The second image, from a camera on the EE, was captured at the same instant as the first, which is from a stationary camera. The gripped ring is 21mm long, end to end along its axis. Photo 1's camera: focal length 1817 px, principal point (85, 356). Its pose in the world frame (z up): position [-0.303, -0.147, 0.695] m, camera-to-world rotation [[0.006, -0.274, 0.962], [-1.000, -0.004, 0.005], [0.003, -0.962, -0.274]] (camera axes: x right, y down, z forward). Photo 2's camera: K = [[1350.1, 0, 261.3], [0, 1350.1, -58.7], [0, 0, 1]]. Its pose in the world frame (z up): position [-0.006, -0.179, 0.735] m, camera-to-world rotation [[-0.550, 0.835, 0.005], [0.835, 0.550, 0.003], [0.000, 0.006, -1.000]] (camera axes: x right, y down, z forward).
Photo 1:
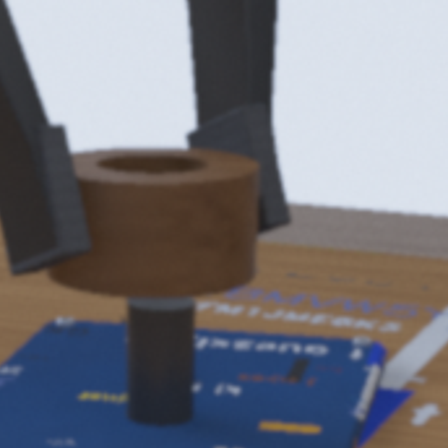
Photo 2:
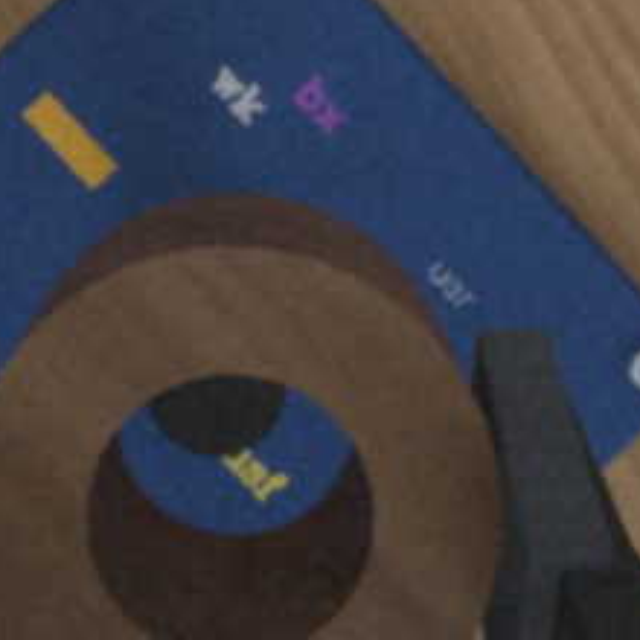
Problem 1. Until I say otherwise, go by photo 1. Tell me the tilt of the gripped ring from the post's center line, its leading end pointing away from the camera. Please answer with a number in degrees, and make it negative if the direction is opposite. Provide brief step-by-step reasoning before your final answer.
If it were straight, the gripped ring would be seen about 77° from end-on
It's seen about 77° from end-on
Its back end leans 77 - 77 = 0°
Answer: 0

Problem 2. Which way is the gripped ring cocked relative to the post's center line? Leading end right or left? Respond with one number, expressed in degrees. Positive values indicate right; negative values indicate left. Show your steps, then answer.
Leading end at (150, 273)
20 mm back along its center line: (152, 168)
If it were straight, that would be at (152, 168)
The difference has a component of 0.0 px right
At about 5.4 px/mm, that's 0.0 / 5.4 = 0.0 mm
Its back end leans asin(0.0 / 20) = 0° that way
Answer: 0

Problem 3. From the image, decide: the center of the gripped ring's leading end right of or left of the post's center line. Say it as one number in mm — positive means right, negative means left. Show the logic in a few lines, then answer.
Leading end at (150, 273), post at (161, 301)
Gap along the axis ≈ 5.5 mm
Pushed straight on, it lands at (150, 301)
Its miss has a component of 11.1 px left
Scale that way ≈ 5.29 px/mm
Offset = 11.1 / 5.29 = 2.1 mm
Answer: -2.1

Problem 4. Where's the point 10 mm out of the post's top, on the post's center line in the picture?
(162, 249)

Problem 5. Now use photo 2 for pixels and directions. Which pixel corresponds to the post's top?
(214, 386)

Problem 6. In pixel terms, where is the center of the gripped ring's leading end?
(235, 415)

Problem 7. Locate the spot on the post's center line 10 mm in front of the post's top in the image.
(210, 425)

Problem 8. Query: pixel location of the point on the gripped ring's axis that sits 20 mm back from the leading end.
(230, 513)

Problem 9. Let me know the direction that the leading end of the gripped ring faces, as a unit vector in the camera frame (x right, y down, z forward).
[0.00, -0.01, 1.00]

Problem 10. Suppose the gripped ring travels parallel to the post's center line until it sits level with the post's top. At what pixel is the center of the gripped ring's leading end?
(237, 394)
